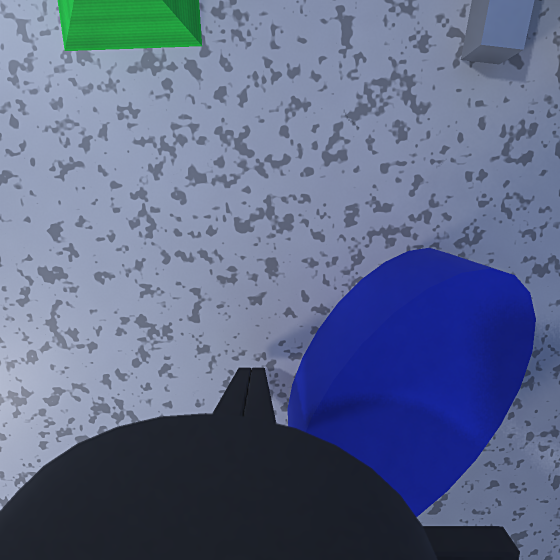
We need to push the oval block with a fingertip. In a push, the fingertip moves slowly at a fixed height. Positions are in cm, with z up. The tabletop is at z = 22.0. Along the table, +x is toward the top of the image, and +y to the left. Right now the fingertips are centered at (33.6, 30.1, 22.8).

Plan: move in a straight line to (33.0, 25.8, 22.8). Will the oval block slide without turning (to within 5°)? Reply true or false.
false

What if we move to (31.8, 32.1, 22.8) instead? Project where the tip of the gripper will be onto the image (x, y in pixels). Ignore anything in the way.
(203, 412)
